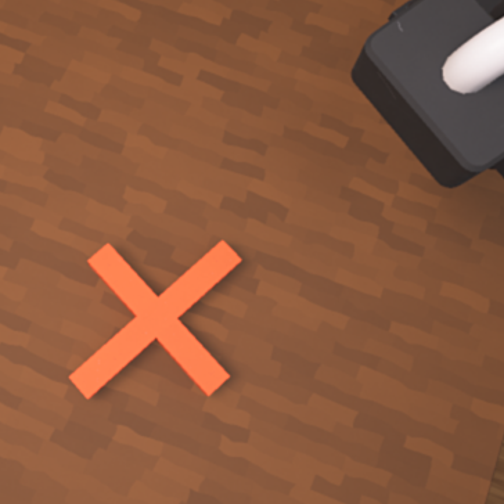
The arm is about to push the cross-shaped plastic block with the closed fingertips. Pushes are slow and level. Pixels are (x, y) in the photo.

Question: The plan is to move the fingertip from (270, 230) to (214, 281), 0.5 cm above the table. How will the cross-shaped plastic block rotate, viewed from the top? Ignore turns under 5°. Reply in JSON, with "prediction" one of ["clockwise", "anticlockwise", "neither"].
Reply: {"prediction": "neither"}
